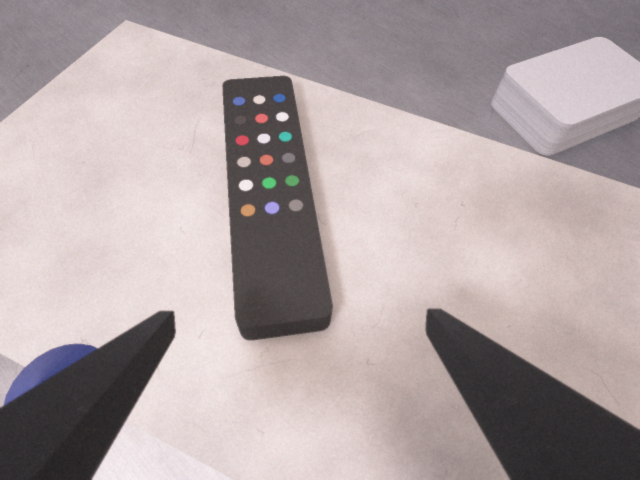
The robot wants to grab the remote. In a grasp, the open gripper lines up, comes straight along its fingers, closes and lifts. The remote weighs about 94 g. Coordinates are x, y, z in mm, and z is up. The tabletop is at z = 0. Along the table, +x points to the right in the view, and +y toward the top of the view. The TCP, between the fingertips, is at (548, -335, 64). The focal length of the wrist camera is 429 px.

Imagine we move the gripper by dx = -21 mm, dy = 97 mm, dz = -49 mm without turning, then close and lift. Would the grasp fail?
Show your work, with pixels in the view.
Open fingertips: (191, 180) and (341, 180)
Their height above the table: 14 mm
Way in: clear.
The fingers overlap it by 9 mm from their tips.
Width at the pads: 43 mm
Once gripped, the pads press on it about 10° from head-on.
Weight: about 94 g
Center of mass: (269, 187)
The pads can hold that.
Answer: No.
